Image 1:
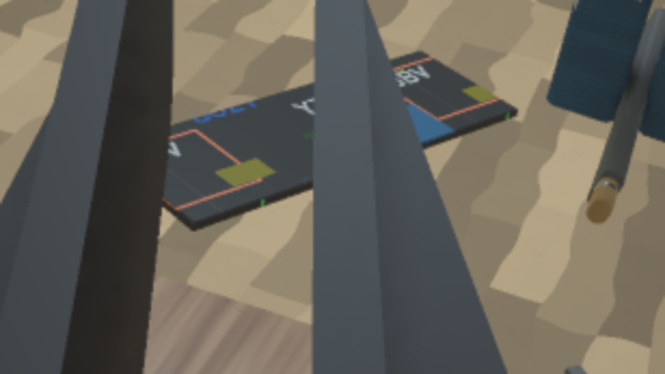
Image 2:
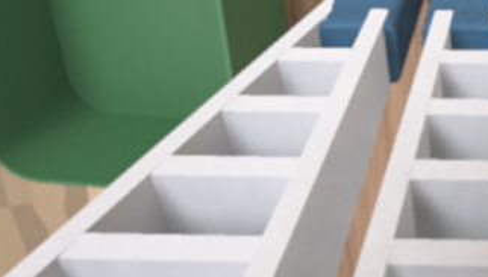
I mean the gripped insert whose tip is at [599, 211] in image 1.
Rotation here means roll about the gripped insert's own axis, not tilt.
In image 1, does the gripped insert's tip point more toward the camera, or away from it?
toward
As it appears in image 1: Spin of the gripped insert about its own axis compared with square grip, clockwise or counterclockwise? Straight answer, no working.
clockwise
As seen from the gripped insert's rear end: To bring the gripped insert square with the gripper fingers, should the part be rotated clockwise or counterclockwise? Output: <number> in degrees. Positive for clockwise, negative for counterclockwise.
13
